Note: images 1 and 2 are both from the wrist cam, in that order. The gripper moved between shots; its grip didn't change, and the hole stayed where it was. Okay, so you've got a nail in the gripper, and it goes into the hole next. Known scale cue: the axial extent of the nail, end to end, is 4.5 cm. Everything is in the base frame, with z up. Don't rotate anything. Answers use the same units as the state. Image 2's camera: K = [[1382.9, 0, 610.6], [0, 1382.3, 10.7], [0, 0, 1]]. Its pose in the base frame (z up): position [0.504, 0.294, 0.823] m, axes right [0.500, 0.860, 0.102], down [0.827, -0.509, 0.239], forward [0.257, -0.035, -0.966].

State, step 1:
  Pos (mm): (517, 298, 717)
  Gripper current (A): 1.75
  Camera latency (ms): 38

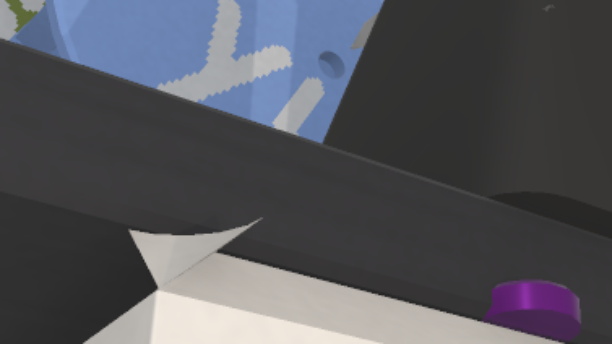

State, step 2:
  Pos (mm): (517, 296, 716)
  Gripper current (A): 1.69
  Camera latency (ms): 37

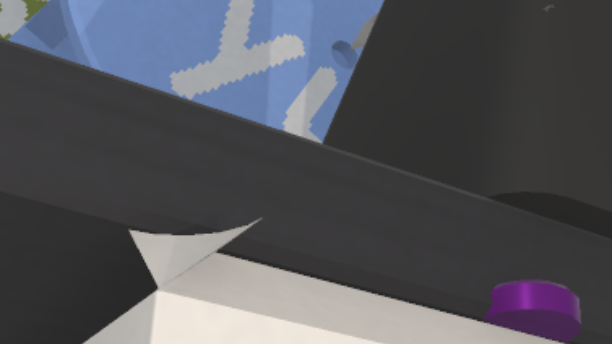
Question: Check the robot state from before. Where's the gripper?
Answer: (517, 296, 716)
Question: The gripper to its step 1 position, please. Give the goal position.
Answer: (517, 298, 717)
